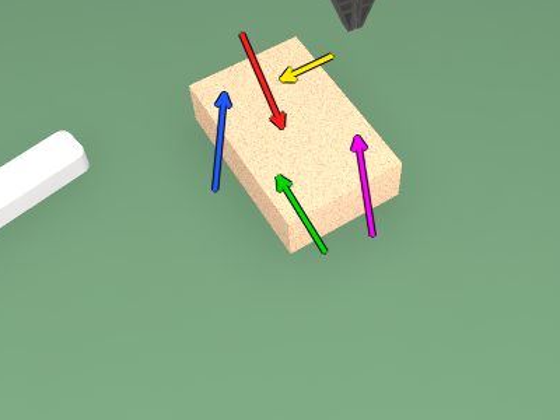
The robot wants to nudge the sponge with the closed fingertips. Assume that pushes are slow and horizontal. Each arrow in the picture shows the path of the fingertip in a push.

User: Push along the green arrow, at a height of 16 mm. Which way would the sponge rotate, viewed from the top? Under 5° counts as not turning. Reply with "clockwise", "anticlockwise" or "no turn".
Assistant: clockwise
